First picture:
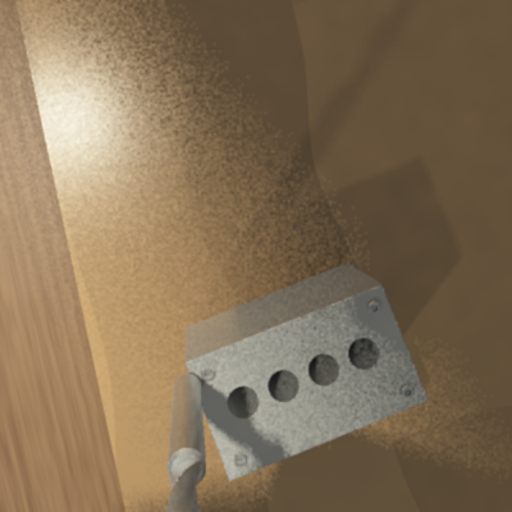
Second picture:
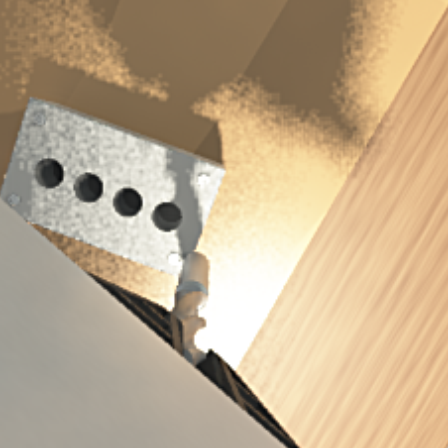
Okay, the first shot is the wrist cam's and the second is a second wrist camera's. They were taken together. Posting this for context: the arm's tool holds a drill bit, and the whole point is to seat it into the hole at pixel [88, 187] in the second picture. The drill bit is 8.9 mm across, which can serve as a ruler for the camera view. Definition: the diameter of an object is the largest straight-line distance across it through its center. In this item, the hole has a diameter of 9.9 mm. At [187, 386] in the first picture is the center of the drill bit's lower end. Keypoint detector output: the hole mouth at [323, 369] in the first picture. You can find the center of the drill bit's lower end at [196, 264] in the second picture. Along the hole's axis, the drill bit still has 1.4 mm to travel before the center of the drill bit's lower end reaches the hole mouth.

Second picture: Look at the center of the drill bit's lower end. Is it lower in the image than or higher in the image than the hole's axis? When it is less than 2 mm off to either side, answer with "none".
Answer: Lower
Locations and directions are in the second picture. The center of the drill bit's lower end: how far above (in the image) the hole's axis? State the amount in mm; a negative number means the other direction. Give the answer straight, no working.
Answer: -25
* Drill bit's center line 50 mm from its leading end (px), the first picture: [187, 483]
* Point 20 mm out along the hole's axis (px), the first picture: [341, 397]
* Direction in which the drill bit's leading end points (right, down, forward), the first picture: [-0.01, 0.06, 1.00]
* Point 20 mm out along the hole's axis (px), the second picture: [75, 192]
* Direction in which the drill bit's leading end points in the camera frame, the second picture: [0.07, -0.17, 0.98]
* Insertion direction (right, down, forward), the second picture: [0.07, -0.17, 0.98]
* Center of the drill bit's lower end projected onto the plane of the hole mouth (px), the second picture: [196, 263]
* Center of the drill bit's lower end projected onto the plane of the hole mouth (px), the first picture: [187, 385]
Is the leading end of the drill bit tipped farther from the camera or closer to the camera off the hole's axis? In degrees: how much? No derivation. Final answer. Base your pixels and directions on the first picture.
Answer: 0 deg
